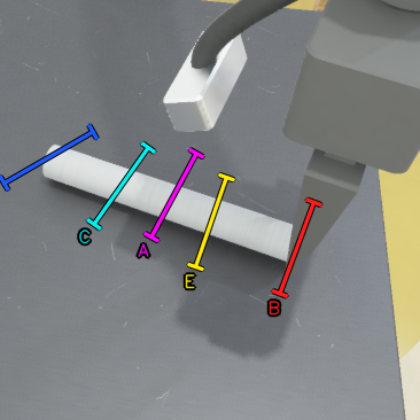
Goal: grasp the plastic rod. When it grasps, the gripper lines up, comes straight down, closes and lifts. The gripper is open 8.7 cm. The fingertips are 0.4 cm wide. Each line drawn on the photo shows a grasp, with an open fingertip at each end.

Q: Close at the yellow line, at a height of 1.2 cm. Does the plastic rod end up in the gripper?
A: Yes.
